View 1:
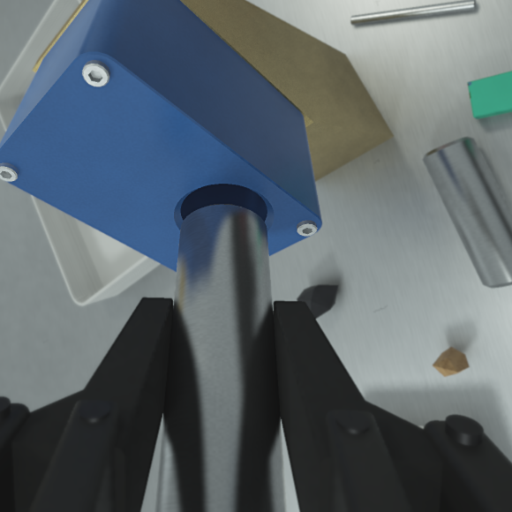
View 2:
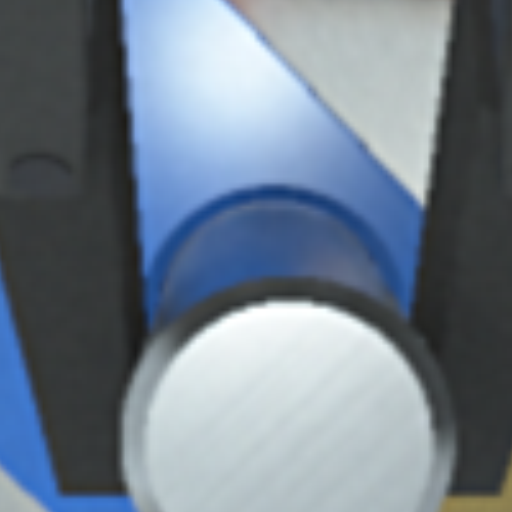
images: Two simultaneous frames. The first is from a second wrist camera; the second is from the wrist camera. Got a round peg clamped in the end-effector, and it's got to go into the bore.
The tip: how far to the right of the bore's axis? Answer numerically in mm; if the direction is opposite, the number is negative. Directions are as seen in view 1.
0
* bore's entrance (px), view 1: [223, 218]
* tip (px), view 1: [223, 227]
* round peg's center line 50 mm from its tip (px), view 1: [221, 395]
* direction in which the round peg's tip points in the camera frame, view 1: [0.05, -0.74, 0.67]
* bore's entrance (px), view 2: [273, 321]
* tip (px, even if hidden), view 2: [273, 321]
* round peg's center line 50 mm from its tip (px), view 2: [282, 392]
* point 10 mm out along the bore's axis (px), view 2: [274, 332]
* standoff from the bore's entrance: 4 mm
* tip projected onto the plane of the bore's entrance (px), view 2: [273, 316]
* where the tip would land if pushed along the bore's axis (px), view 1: [223, 216]
